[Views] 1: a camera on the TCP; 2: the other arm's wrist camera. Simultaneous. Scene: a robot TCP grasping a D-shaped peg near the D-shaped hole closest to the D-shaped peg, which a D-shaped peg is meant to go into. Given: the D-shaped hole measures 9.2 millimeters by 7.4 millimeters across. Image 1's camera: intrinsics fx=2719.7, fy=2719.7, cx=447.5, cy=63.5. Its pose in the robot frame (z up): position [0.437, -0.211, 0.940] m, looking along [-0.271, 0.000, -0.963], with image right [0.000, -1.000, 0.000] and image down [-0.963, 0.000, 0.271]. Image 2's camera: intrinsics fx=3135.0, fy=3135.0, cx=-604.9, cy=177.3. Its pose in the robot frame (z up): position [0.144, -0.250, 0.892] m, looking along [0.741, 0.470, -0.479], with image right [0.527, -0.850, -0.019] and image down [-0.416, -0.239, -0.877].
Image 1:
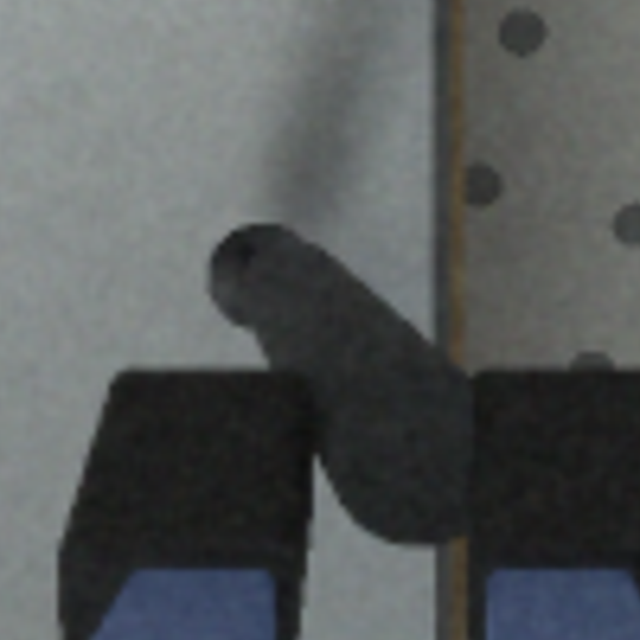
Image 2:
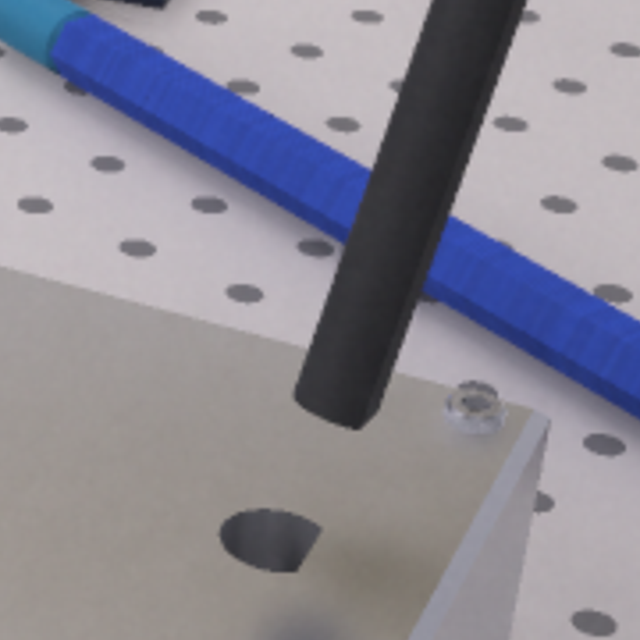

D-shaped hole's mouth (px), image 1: (264, 278)
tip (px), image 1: (293, 293)
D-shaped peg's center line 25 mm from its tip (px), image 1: (318, 325)
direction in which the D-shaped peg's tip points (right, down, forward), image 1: [-0.12, 0.00, 0.99]
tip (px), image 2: (341, 410)
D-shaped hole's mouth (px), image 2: (275, 540)
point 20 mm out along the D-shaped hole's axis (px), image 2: (304, 334)
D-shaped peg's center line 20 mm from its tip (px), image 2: (422, 184)
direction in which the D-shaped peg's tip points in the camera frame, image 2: [-0.23, 0.92, 0.31]
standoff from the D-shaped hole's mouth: 12.0 mm
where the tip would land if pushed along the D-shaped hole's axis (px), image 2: (323, 531)
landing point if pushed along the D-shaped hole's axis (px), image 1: (302, 239)
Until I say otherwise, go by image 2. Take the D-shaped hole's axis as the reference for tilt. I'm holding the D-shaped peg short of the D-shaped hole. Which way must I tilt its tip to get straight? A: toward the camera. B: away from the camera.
B
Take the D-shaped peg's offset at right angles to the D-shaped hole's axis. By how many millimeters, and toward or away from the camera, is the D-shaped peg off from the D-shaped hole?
2.4 mm away from the camera.
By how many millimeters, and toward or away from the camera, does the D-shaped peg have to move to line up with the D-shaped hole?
2.4 mm toward the camera.
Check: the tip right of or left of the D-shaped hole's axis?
right
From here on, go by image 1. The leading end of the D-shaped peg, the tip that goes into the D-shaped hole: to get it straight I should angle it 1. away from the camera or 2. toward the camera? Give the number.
2
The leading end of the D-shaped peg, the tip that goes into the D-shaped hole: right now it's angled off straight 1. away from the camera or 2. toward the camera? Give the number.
1
